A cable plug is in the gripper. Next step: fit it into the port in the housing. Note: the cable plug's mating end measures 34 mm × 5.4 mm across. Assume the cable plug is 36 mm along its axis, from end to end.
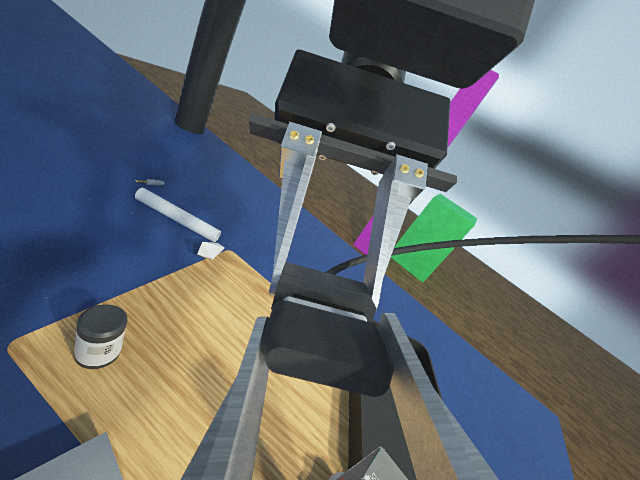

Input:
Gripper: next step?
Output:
It's lined up and straight, so slide it straight in.
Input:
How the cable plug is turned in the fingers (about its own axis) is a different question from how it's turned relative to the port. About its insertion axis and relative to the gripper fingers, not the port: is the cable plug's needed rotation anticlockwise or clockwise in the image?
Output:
anticlockwise
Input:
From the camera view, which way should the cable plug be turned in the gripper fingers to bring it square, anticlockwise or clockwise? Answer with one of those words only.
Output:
anticlockwise
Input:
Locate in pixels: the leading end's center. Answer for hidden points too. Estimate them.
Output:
(324, 312)
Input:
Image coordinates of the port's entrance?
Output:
(323, 308)
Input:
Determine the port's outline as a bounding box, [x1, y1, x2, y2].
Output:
[282, 292, 364, 324]
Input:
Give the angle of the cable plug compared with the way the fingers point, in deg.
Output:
10
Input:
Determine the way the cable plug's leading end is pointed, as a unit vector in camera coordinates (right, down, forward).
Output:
[-0.01, -0.21, 0.98]
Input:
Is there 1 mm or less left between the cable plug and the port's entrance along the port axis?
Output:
no
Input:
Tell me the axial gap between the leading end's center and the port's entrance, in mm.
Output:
2.9
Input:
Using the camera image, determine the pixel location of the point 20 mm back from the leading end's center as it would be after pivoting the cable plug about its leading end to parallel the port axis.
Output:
(326, 340)
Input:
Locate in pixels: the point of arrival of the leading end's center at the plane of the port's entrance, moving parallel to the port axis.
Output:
(324, 308)
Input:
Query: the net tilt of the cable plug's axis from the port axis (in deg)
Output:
0
